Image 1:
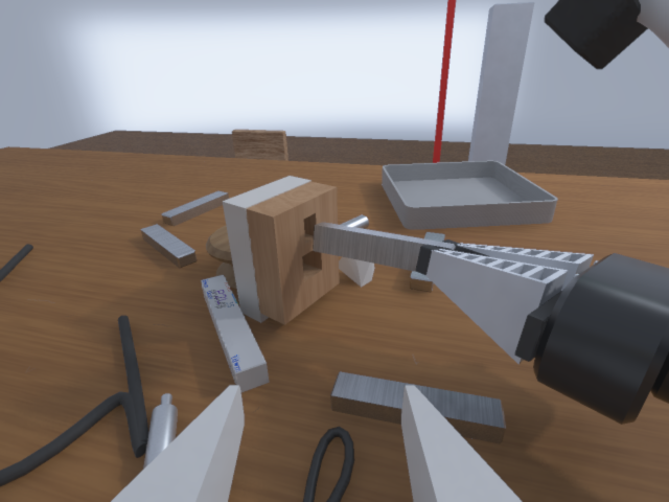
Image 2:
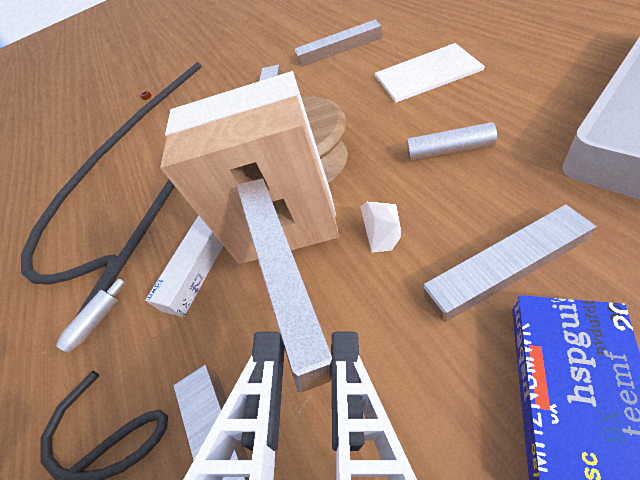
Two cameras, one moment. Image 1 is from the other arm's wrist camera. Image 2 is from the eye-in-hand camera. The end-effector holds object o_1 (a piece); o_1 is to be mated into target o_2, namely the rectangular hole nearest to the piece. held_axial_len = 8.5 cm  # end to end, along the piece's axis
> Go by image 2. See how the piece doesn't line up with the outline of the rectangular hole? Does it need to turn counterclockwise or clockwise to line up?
counterclockwise

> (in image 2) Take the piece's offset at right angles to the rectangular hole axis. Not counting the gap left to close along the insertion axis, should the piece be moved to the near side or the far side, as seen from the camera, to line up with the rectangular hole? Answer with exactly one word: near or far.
near

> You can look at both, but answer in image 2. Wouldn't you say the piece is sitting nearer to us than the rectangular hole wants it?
No

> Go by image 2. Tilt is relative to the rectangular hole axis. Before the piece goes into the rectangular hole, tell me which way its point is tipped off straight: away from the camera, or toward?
Away

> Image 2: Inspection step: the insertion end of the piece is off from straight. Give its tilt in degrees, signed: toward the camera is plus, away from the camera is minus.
-4°

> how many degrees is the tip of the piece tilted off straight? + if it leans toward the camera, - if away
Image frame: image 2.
-4°

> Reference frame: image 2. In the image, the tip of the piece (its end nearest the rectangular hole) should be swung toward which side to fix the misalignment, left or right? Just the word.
right

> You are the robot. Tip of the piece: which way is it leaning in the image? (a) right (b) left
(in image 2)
b

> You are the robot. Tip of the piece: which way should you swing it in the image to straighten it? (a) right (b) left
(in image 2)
a
